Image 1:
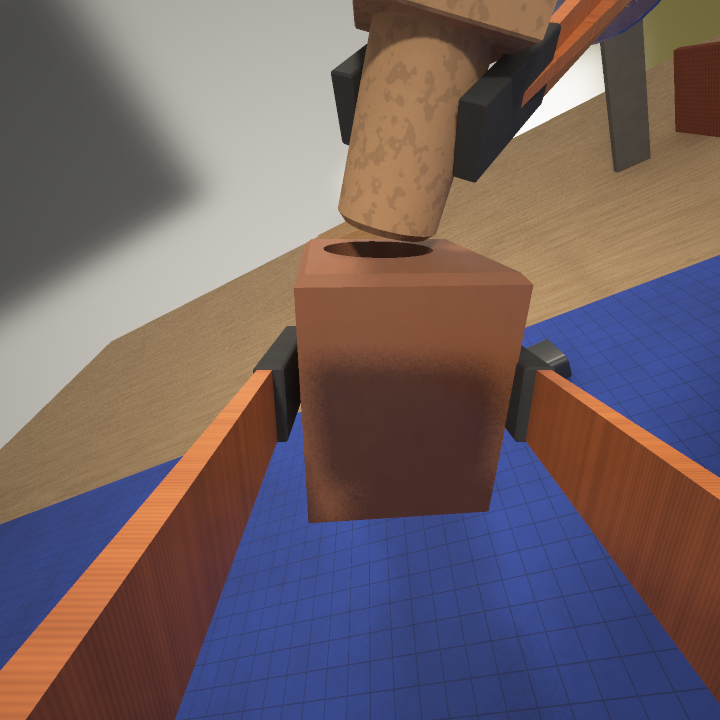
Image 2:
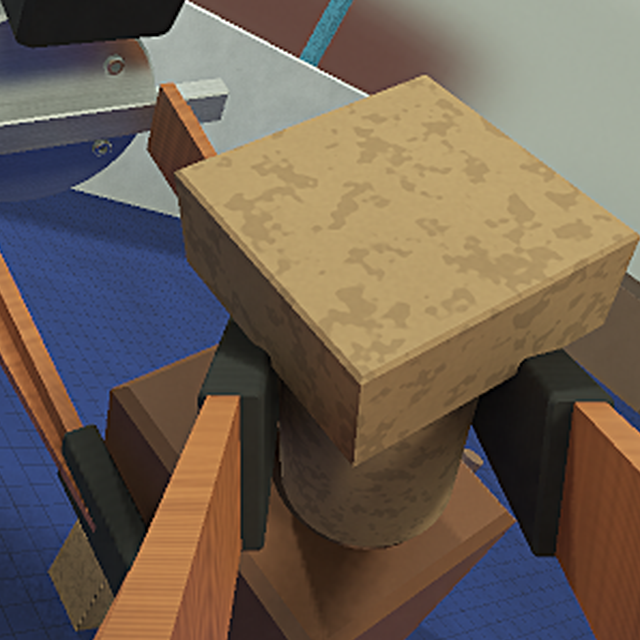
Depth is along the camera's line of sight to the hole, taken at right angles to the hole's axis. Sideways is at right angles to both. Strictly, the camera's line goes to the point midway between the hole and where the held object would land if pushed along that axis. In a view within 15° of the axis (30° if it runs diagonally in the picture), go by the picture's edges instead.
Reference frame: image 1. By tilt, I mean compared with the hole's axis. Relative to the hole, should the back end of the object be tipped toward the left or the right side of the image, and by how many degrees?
Toward the left side, 12 degrees
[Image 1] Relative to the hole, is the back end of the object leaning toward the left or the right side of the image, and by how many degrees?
Toward the right side, 12 degrees
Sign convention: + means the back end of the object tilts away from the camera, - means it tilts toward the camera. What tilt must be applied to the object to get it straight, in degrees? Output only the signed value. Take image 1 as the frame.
+7
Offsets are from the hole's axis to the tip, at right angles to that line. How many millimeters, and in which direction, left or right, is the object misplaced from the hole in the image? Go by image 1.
2 mm, right
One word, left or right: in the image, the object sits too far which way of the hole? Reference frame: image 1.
right
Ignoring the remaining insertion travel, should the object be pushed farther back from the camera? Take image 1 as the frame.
No.
